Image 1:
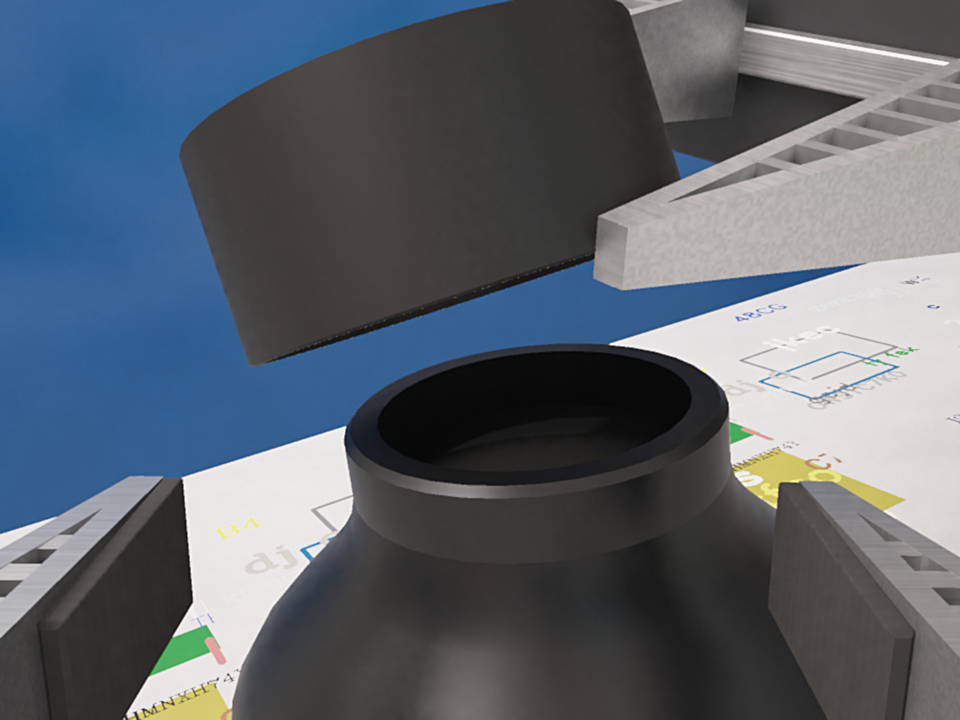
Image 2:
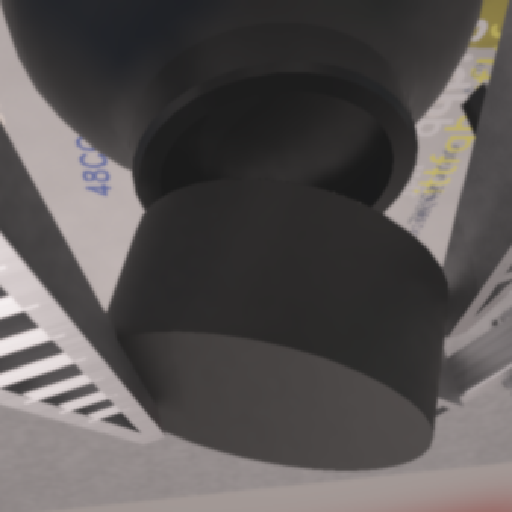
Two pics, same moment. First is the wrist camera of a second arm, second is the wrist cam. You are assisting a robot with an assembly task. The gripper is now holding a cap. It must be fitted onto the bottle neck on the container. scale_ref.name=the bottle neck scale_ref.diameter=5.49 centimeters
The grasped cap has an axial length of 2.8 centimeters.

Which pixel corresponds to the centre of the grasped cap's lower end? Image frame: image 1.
[471, 296]

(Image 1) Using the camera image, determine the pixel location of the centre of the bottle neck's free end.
[532, 402]

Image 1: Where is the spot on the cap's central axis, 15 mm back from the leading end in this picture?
[437, 189]

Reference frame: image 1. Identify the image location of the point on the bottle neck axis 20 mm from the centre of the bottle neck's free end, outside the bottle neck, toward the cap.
[518, 267]

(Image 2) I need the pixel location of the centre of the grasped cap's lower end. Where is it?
[290, 284]

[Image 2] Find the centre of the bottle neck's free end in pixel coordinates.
[278, 182]

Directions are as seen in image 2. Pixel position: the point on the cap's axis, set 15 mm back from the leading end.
[274, 352]

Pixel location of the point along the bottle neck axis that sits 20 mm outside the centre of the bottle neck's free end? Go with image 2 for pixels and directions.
[293, 270]

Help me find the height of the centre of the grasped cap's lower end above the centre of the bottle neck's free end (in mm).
18

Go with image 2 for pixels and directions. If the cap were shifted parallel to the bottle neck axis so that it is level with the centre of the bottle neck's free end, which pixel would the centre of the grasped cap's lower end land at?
[278, 209]

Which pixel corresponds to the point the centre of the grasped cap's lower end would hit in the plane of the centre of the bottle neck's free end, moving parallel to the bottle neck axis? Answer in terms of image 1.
[486, 420]

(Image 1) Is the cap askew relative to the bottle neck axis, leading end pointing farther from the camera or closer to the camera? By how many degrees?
16 deg closer

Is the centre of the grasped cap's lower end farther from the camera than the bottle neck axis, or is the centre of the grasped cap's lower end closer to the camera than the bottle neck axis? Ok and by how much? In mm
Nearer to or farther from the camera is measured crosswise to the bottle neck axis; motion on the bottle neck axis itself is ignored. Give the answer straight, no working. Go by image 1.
5 mm closer

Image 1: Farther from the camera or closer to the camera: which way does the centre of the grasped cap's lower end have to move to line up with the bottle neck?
Farther

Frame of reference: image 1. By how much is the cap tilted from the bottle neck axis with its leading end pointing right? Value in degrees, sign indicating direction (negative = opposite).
11

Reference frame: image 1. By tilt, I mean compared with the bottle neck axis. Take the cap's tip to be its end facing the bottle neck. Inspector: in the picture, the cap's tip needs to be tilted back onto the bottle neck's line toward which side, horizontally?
Left

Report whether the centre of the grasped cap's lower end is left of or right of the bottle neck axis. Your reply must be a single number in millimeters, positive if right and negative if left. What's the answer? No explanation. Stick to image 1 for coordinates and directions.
-7
